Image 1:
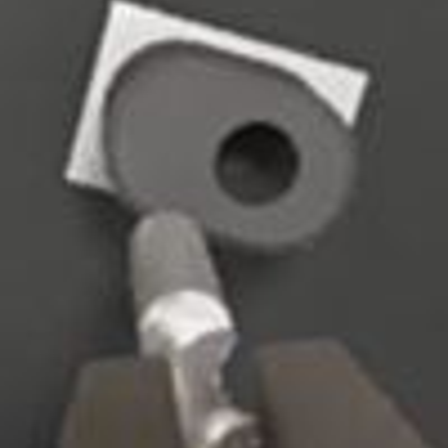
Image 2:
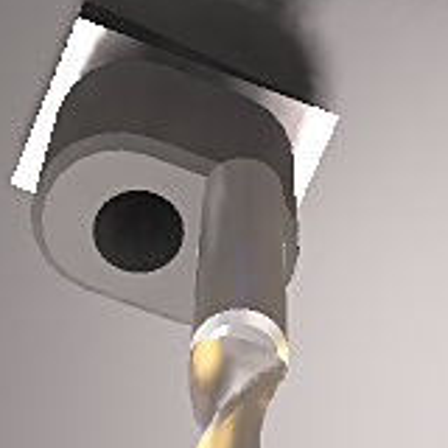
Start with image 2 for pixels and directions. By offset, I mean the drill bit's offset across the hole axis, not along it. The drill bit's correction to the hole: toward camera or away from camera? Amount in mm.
Away from camera, 9.3 mm.
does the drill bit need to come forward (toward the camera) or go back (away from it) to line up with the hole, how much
back, 9.3 mm
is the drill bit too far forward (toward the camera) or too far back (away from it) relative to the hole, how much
too far forward, 9.3 mm
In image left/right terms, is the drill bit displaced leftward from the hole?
No
